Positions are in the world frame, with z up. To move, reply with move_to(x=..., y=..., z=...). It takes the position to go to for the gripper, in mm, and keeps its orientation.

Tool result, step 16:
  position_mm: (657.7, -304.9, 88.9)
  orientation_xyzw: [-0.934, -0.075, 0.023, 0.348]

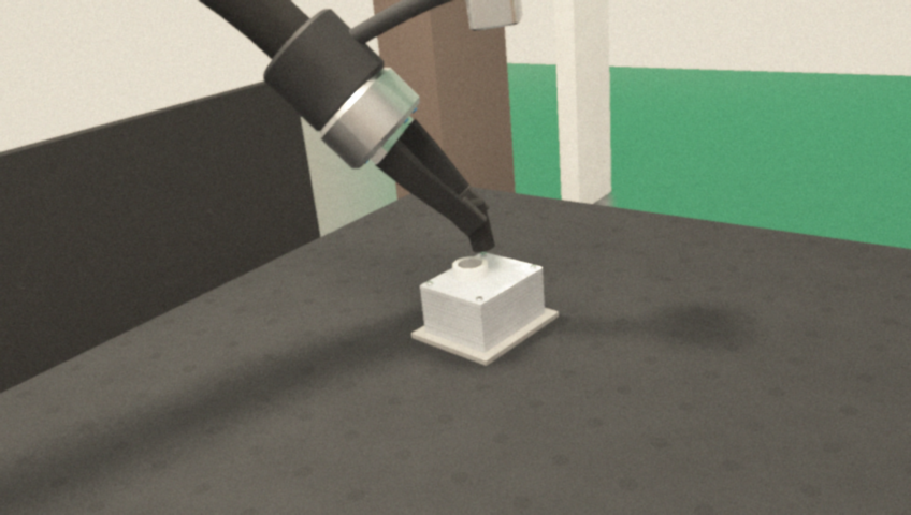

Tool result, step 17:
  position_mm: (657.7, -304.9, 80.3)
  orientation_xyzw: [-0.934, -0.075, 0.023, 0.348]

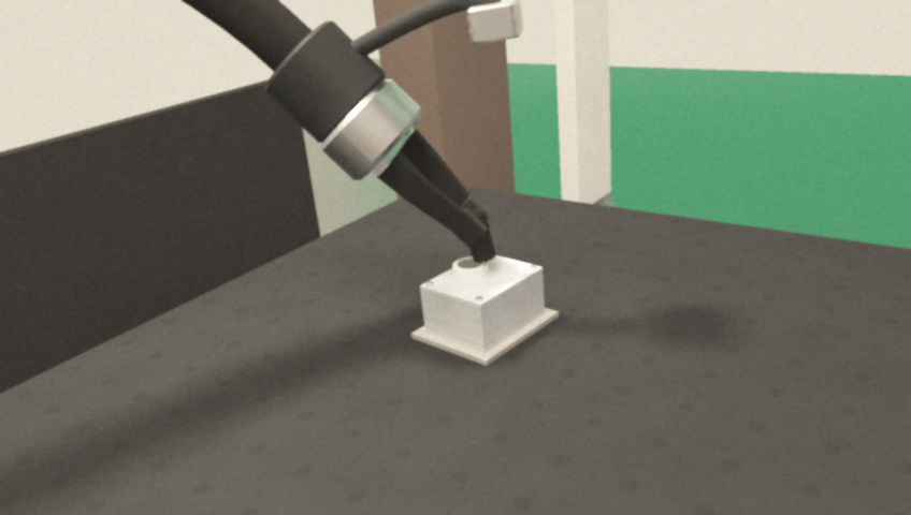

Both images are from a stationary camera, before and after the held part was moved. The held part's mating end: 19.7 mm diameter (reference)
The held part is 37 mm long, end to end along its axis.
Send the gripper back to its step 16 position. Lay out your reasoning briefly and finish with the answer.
Now at (657.7, -304.9, 80.3)
Move by (0.0, 0.0, 8.6)
x: 657.7 + 0.0 = 657.7
y: -304.9 + 0.0 = -304.9
z: 80.3 + 8.6 = 88.9
=> move_to(x=657.7, y=-304.9, z=88.9)
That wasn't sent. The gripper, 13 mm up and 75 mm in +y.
move_to(x=657.7, y=-229.9, z=93.3)
